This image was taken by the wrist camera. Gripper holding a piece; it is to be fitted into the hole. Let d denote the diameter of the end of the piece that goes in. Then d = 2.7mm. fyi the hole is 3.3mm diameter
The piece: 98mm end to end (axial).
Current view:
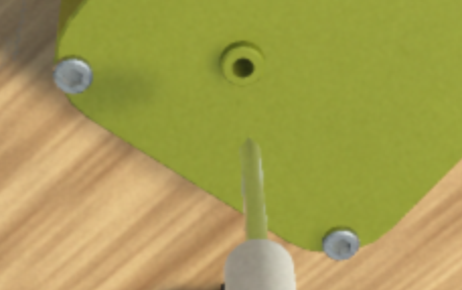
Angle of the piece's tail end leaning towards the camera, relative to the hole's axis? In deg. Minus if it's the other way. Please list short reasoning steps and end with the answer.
If it were straight, the piece would be seen about 32° from end-on
It's seen about 23° from end-on
Its tail end leans 32 - 23 = 9° closer to the camera, so its tip points farther from the camera
Answer: 9
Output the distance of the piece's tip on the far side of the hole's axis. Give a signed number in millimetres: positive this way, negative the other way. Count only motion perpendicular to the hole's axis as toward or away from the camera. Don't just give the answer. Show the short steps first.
Tip at (249, 138), hole at (242, 67)
Gap along the axis ≈ 19.8 mm
Pushed straight in, it lands at (242, 67)
Its miss has a component of 0.5 px closer to the camera
Scale that way ≈ 5.94 px/mm
Offset = 0.5 / 5.94 = 0.1 mm
Answer: -0.1
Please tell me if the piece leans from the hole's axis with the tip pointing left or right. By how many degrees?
0 degrees
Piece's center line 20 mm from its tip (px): (253, 201)
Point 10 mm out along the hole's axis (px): (246, 102)
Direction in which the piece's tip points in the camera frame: [-0.02, -0.40, 0.92]
